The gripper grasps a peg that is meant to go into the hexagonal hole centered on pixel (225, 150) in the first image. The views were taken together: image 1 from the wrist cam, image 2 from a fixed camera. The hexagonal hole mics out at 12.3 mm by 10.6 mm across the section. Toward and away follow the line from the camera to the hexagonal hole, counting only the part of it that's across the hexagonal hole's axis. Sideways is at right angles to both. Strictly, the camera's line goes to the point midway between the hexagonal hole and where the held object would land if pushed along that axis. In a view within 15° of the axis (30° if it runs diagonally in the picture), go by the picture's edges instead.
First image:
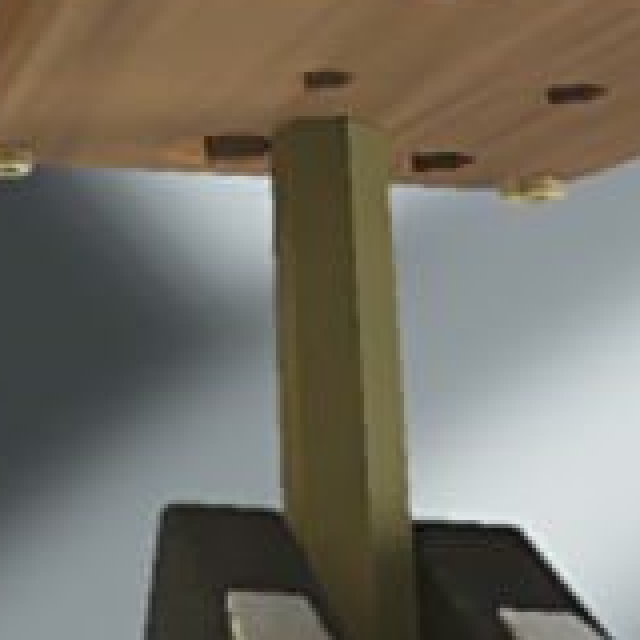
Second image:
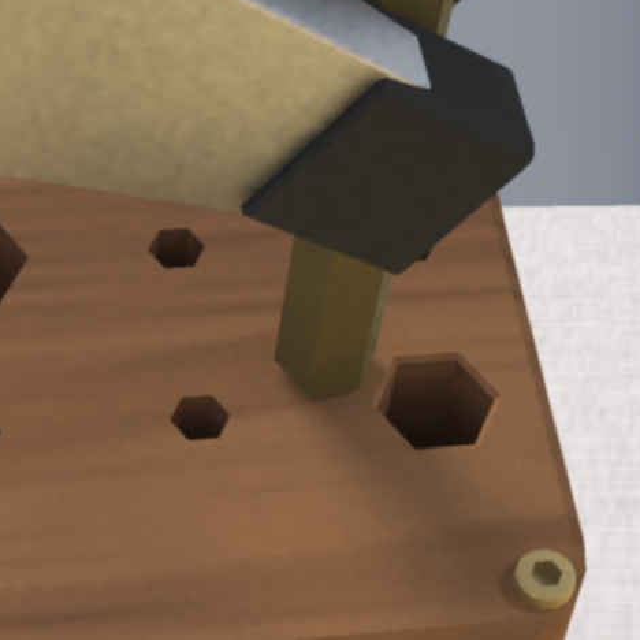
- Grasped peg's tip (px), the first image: [325, 129]
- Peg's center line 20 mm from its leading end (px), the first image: [336, 337]
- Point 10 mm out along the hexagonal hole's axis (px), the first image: [232, 243]
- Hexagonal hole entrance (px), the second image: [436, 400]
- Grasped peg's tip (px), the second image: [324, 357]
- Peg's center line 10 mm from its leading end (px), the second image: [335, 300]
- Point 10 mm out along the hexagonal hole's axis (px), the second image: [448, 341]
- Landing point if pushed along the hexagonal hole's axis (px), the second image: [323, 359]
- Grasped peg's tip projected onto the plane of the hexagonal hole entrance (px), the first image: [325, 125]
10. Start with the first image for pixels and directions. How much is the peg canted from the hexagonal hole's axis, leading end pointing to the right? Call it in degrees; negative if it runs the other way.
3
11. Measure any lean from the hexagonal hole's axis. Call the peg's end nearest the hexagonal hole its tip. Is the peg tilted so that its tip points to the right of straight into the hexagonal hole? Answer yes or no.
yes
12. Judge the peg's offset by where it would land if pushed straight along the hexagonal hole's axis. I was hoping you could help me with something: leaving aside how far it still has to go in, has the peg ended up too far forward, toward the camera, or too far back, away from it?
forward
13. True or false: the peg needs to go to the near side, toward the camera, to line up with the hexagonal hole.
False
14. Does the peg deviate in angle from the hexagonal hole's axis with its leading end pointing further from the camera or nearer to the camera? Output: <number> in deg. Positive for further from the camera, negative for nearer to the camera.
0
